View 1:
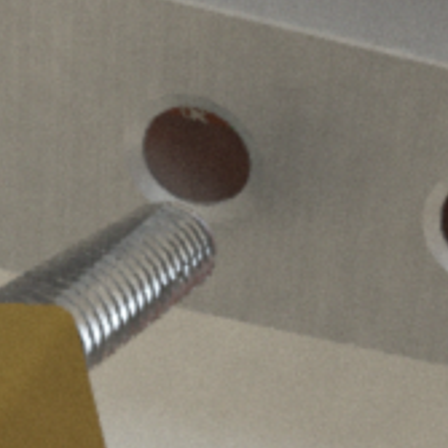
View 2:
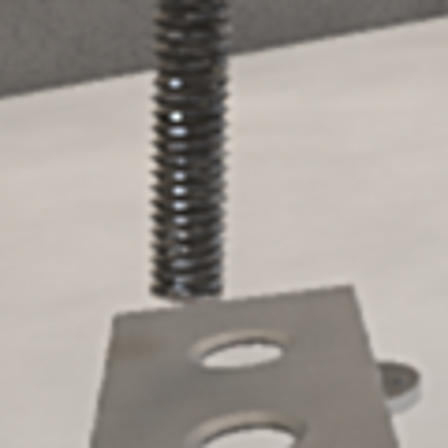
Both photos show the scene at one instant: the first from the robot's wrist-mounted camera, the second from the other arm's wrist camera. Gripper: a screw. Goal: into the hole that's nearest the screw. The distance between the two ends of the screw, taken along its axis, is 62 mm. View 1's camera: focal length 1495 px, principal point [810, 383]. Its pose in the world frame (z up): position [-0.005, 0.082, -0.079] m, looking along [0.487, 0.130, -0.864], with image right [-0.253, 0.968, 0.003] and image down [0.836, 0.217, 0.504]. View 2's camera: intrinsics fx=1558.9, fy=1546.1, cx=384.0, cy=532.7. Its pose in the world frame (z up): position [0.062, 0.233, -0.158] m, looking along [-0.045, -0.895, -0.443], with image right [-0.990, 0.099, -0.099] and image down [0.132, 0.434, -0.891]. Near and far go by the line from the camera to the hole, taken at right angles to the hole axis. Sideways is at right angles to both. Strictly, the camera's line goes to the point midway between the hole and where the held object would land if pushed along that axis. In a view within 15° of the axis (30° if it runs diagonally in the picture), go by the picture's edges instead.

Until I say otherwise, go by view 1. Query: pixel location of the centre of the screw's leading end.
[171, 246]
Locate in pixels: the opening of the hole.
[193, 160]
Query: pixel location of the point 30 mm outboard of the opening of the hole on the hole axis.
[72, 289]
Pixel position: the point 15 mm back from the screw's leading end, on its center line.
[108, 288]
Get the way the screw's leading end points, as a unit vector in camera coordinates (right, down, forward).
[-0.01, -0.35, 0.94]
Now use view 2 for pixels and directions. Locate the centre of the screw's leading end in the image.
[186, 295]
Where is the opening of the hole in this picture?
[241, 347]
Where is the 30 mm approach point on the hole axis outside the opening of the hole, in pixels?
[207, 121]
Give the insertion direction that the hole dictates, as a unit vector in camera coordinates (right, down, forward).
[0.10, 0.89, 0.44]
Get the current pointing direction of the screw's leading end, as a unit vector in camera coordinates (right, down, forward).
[-0.07, 0.91, 0.40]
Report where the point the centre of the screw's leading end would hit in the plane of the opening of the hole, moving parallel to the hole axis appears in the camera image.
[196, 355]
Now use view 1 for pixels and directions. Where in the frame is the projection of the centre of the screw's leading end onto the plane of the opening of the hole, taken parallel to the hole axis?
[199, 213]
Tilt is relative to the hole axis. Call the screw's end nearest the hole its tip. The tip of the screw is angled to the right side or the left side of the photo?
It is angled to the right side.
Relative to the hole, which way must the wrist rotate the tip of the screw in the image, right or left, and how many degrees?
Left, 7 degrees
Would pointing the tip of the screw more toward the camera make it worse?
No
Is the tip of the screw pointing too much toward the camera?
No
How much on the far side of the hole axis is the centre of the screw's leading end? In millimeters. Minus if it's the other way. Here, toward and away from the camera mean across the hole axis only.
4.6
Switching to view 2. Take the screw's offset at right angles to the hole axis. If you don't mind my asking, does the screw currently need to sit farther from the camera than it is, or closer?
farther
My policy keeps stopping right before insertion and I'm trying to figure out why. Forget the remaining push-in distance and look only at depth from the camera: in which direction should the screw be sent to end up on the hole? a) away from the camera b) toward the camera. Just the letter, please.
a
